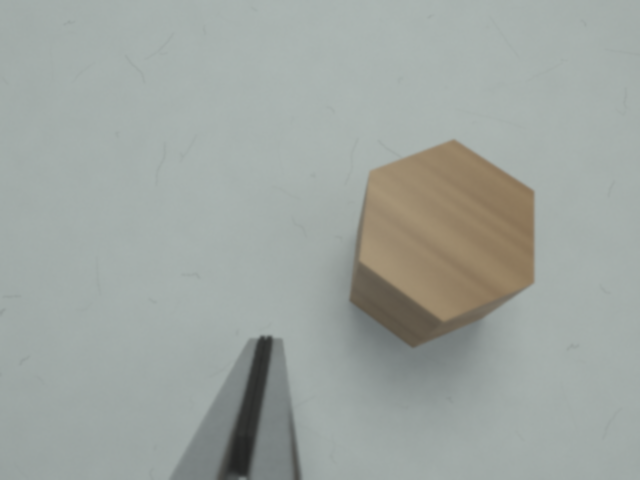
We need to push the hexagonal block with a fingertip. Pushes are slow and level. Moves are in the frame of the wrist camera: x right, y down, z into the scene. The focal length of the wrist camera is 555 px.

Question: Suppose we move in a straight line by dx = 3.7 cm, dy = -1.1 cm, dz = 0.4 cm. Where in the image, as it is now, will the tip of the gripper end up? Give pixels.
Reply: (442, 296)

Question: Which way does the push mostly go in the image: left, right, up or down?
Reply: right

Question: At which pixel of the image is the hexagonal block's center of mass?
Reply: (431, 251)

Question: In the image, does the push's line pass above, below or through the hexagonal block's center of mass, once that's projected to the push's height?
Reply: Below it

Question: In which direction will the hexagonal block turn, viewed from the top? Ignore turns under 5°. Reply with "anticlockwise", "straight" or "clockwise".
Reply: anticlockwise

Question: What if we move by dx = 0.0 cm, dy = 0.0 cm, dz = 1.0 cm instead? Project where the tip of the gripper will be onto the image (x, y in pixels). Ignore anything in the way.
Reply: (270, 342)

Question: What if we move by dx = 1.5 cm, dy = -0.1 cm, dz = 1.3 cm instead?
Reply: (335, 335)

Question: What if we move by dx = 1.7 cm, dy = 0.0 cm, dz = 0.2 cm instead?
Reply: (351, 350)

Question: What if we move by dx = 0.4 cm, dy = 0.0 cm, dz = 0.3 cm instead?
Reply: (285, 349)
